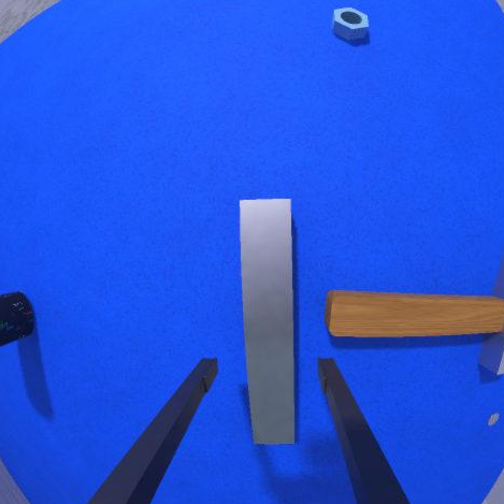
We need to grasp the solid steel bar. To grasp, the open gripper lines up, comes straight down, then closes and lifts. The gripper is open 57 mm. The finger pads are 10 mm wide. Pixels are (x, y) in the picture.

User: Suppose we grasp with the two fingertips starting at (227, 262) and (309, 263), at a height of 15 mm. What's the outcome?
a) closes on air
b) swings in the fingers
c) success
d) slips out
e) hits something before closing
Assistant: b
